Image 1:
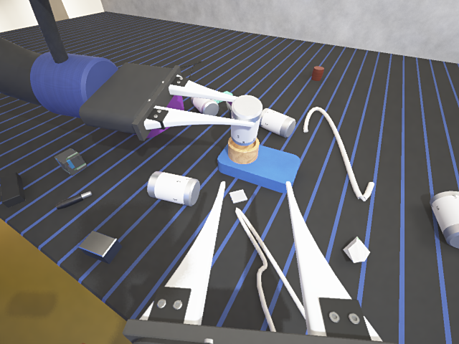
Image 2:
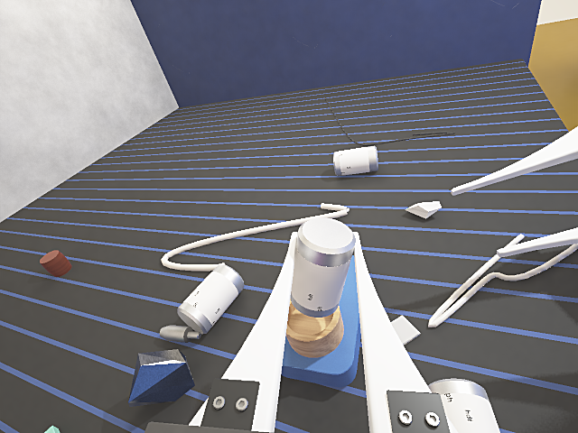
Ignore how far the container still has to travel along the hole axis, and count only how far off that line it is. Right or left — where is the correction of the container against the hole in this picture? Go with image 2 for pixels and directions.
Left
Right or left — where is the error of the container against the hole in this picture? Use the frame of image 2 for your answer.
Right
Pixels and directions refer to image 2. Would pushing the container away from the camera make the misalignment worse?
No
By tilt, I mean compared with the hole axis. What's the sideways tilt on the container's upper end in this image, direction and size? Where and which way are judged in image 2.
Right, 19°
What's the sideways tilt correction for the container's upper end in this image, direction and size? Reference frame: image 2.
Left, 19°
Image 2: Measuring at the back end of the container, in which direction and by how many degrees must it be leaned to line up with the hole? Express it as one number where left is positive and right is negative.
+19°
